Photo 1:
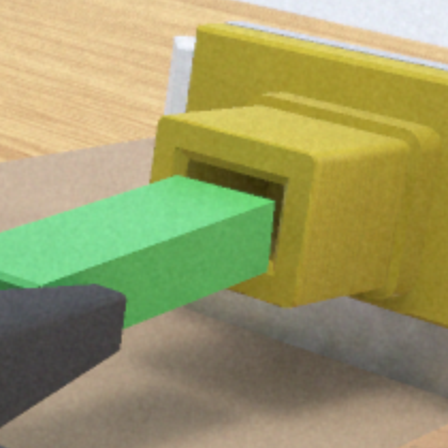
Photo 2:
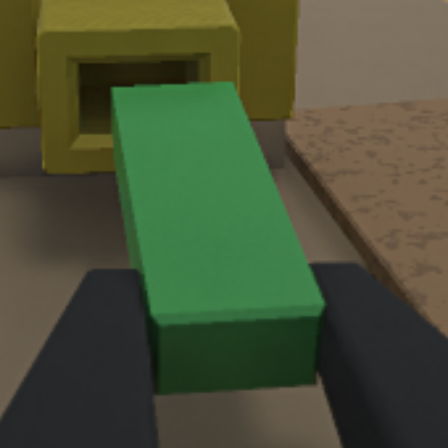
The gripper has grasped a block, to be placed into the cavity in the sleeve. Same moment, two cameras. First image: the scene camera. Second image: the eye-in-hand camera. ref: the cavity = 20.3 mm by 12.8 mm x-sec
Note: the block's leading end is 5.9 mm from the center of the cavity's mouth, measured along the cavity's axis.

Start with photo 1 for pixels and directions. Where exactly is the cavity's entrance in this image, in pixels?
(223, 210)
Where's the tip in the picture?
(224, 221)
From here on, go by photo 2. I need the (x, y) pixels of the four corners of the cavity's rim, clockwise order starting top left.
(77, 67), (200, 63), (199, 135), (79, 138)
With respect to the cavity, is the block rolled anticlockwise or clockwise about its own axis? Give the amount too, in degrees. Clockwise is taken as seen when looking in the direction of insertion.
0°
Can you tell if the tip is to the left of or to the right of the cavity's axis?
right
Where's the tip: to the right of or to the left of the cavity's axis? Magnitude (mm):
4.8 mm right
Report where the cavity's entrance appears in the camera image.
(139, 101)
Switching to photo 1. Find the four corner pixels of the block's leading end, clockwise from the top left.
(183, 180), (272, 204), (266, 264), (179, 238)
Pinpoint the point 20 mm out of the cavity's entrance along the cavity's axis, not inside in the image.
(146, 222)
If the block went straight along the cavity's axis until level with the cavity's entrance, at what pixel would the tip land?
(246, 218)
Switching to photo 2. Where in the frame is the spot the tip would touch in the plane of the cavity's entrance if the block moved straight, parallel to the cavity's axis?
(168, 101)
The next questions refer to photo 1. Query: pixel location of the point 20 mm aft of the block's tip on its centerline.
(149, 249)
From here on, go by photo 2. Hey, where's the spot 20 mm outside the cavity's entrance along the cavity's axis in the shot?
(146, 150)
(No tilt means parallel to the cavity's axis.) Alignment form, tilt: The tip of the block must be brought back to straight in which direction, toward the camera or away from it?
The tip must be brought back 6° away from the camera.
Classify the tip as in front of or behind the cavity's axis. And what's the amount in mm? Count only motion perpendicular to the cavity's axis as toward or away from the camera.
0.9 mm behind
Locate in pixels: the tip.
(171, 114)
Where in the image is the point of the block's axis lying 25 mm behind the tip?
(194, 197)
